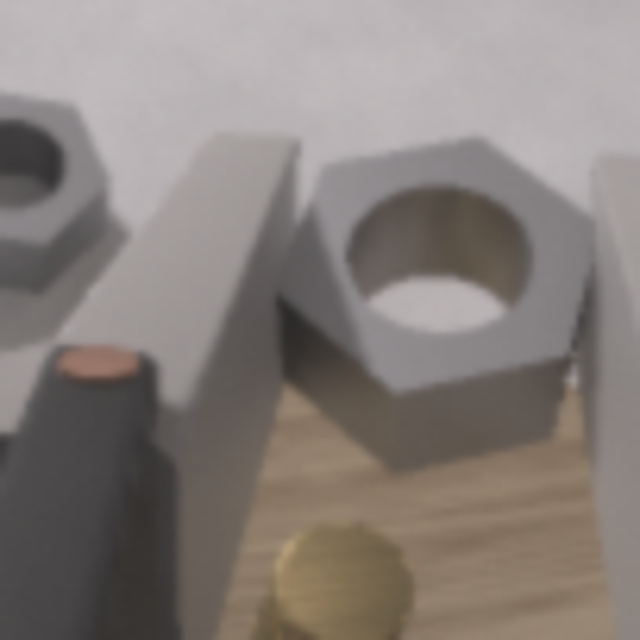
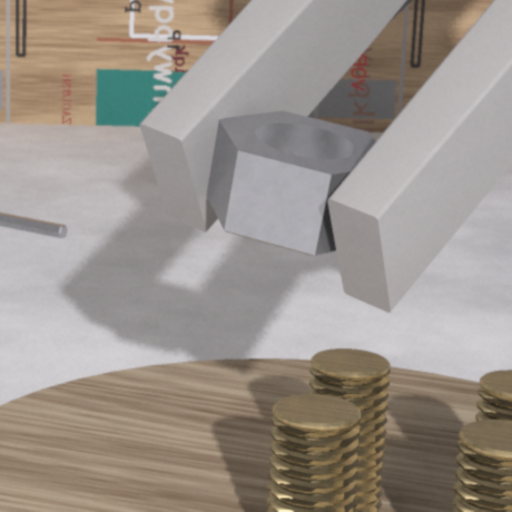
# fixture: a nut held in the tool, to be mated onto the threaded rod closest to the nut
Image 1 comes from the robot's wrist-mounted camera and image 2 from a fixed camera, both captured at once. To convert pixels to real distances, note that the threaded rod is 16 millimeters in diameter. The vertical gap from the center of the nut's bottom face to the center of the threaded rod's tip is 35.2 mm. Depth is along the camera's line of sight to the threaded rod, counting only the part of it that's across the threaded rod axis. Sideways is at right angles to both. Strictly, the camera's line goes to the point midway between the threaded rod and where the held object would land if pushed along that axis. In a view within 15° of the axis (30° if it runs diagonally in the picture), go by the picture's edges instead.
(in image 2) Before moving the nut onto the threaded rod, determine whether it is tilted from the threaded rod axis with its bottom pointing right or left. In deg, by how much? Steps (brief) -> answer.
Bottom at (290, 218)
10 mm back along its center line: (301, 161)
If it were straight, that would be at (293, 158)
The difference has a component of 8.4 px right
At about 6.23 px/mm, that's 8.4 / 6.23 = 1.3 mm
Its back end leans asin(1.3 / 10) = 7° that way, so its bottom points left
Final answer: Left, 7°
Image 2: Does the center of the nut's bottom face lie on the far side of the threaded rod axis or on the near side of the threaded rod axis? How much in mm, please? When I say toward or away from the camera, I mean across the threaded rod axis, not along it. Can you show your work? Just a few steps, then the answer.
Image 2: bottom at (290, 218), threaded rod at (316, 408)
Image 1: bottom at (435, 346), threaded rod at (346, 583)
Let g be the gap along the axis, d the offset away from image 2's camera, and s the offset to the right in image 2
s ≈ -6.1 mm
In image 2 it looks 30.3 mm out along the axis: 0.94 g + 0.35 d = 30.3
In image 1 it looks -1.8 mm across the axis (right is positive): 0.76 d - 0.65 s = -1.8
Solving: g = 35.1 mm, d = -7.6 mm
Final answer: Near side, 7.6 mm
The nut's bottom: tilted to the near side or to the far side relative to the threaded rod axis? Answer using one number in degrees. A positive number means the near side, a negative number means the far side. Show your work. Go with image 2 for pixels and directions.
If it were straight, the nut would be seen about 78° from end-on
It's seen about 69° from end-on
Its back end leans 78 - 69 = 9° to the near side, so its bottom points to the far side
Final answer: -9
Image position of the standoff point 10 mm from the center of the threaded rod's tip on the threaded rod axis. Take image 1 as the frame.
(363, 546)
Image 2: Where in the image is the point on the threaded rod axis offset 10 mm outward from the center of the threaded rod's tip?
(319, 353)
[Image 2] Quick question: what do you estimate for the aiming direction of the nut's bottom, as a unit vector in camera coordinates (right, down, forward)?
[-0.15, 0.91, 0.39]
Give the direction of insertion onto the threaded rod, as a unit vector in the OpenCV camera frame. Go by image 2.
[-0.03, 0.97, 0.24]
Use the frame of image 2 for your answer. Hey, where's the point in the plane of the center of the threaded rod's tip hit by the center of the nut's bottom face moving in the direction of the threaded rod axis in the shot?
(280, 421)
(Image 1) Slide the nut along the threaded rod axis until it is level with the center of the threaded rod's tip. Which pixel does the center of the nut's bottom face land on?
(364, 506)
